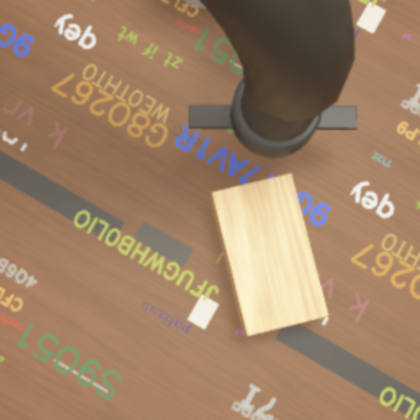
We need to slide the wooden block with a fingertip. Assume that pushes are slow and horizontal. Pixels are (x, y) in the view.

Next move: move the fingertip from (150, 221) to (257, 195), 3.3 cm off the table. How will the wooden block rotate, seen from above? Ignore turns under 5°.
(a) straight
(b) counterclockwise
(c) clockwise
c
